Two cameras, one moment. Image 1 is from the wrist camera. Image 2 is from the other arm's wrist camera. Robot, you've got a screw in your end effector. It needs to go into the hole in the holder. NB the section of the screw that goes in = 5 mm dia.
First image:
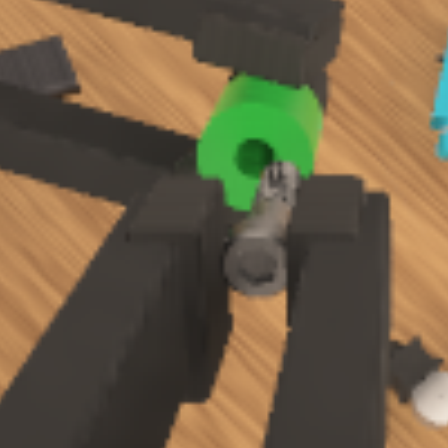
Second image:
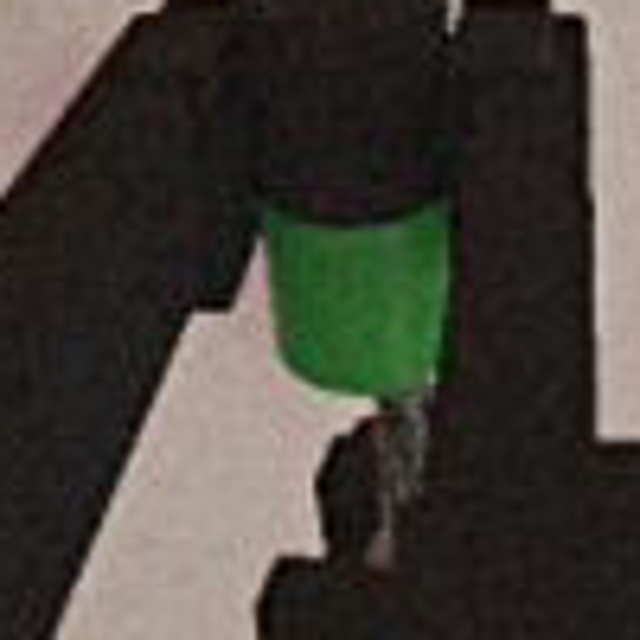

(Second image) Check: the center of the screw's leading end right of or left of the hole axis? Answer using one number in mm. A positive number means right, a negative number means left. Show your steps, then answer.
Tip at (400, 374), hole at (369, 328)
Gap along the axis ≈ 8.6 mm
Pushed straight in, it lands at (395, 293)
Its miss has a component of 28.1 px right
Scale that way ≈ 12.87 px/mm
Offset = 28.1 / 12.87 = 2.2 mm
So: 2.2

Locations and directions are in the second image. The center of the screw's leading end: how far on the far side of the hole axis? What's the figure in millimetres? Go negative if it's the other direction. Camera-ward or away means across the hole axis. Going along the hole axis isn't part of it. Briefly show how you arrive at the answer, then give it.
The second image: tip at (400, 374), hole at (369, 328)
The first image: tip at (282, 178), hole at (255, 158)
Let g be the gap along the axis, d the offset away from the second image's camera, and s the offset to the right in the second image
s ≈ 2.2 mm
In the second image it looks 4.0 mm out along the axis: 0.75 g - 0.66 d + 0.01 s = 4.0
In the first image it looks 3.8 mm across the axis (right is positive): 1.0 d + 0.01 s = 3.8
Solving: g = 8.6 mm, d = 3.8 mm
So: 3.8
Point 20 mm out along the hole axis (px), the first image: (233, 221)
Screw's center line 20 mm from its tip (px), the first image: (262, 247)
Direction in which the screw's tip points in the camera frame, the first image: [-0.03, -0.37, 0.93]
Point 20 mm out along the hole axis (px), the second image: (384, 511)
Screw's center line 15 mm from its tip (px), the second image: (409, 504)
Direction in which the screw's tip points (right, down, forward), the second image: [0.00, -0.86, -0.51]
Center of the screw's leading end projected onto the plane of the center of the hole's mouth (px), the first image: (288, 153)

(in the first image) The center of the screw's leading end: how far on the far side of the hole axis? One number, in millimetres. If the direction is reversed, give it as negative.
-2.0

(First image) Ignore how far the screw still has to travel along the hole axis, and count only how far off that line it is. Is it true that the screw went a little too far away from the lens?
No
